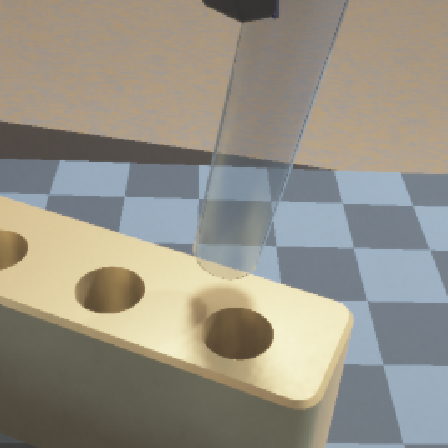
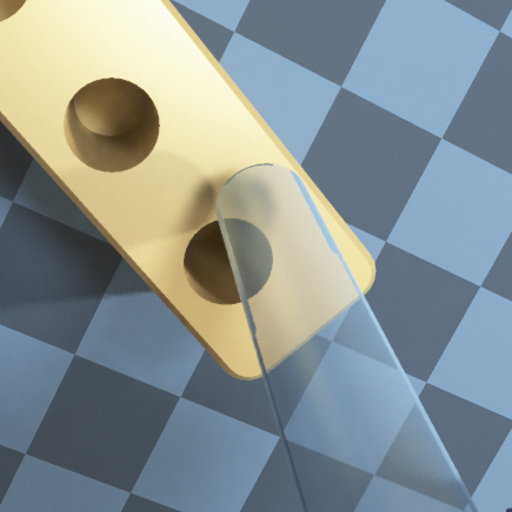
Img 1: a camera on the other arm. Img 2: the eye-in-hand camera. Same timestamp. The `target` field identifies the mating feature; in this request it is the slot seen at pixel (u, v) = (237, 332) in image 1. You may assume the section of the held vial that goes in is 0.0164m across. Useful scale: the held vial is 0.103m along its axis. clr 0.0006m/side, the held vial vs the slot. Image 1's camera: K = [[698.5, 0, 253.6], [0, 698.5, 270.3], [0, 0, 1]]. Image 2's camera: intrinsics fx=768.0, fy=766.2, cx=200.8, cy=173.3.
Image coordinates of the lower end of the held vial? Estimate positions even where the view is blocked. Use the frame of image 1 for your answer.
(225, 254)
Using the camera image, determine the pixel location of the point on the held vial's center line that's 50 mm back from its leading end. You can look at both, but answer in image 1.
(271, 93)
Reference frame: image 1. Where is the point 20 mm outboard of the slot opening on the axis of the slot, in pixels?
(242, 268)
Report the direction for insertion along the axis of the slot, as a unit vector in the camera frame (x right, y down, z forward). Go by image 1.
[-0.07, 0.76, 0.64]
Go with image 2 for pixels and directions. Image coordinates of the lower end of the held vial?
(261, 202)
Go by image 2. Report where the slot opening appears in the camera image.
(228, 262)
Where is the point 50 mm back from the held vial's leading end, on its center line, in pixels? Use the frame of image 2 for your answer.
(343, 405)
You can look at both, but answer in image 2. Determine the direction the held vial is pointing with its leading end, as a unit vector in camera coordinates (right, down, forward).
[-0.12, -0.45, 0.89]
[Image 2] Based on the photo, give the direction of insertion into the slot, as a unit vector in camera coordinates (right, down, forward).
[-0.12, -0.20, 0.97]
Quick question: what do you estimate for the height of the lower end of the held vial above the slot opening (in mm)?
11.9 mm
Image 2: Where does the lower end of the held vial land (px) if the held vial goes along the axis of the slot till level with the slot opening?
(248, 188)
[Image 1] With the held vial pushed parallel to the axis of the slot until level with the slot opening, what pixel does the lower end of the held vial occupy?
(223, 290)
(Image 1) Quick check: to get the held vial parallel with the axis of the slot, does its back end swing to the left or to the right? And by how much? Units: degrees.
left, 8°
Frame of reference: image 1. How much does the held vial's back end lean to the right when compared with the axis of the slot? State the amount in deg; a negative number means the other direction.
8
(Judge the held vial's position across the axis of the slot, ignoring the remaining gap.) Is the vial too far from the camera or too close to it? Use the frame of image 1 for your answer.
Too far from the camera, by 14.5 mm.
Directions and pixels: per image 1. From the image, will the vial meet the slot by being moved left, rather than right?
No
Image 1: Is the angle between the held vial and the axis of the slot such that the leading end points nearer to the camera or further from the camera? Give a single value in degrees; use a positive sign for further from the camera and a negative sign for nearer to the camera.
13
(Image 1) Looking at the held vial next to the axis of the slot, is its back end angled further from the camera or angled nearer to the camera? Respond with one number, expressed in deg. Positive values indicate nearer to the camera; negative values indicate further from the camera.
13
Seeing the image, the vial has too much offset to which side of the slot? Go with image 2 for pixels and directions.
The right
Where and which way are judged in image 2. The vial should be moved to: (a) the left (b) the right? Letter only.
a
